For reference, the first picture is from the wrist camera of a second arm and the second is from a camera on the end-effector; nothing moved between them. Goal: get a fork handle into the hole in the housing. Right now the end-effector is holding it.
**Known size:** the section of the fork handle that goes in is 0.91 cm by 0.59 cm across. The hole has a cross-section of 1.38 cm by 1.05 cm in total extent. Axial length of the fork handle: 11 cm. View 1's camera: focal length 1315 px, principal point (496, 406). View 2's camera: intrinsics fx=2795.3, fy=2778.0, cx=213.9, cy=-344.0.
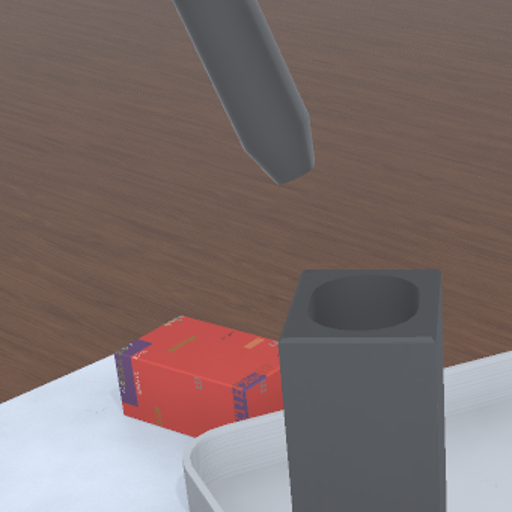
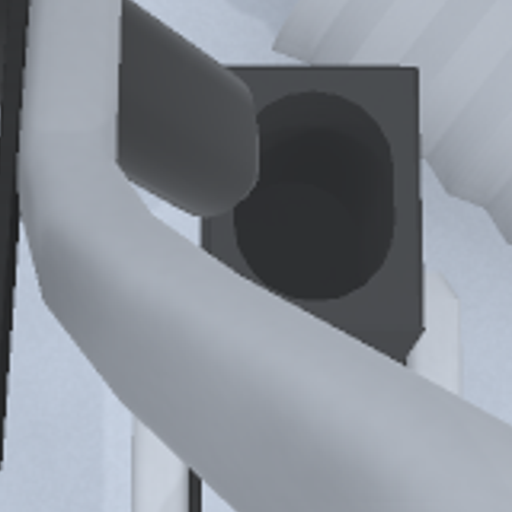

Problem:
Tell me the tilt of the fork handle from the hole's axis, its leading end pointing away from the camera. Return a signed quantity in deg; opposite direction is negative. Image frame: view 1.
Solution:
-6
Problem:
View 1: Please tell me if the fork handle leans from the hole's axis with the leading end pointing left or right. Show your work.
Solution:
Leading end at (296, 173)
10 mm back along its center line: (247, 69)
If it were straight, that would be at (287, 62)
The difference has a component of 41.0 px left
At about 11.47 px/mm, that's 41.0 / 11.47 = 3.6 mm
Its tail end leans asin(3.6 / 10) = 21° that way, so its leading end points right
=> right
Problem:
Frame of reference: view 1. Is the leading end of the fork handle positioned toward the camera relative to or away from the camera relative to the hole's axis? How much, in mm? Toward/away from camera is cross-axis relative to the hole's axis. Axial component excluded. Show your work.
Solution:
Leading end at (296, 173), hole at (364, 301)
Gap along the axis ≈ 12.6 mm
Pushed straight in, it lands at (305, 300)
Its miss has a component of 3.6 px away from the camera
Scale that way ≈ 4.02 px/mm
Offset = 3.6 / 4.02 = 0.9 mm
=> away, 0.9 mm
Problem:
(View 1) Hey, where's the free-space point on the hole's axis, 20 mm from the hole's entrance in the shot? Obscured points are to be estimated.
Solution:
(353, 92)
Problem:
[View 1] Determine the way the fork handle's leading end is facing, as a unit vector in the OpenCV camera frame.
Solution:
[0.37, 0.85, 0.38]
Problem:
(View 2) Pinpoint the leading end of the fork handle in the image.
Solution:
(231, 156)
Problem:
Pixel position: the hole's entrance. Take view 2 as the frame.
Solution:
(314, 194)
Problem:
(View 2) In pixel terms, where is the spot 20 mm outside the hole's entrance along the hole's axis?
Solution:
(330, 137)
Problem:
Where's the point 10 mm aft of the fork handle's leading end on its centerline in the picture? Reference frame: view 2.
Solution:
(172, 118)
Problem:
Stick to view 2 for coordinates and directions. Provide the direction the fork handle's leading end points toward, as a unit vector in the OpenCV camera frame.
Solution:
[0.35, 0.38, 0.86]
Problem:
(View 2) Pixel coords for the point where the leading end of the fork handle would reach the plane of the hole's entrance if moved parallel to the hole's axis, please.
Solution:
(228, 191)
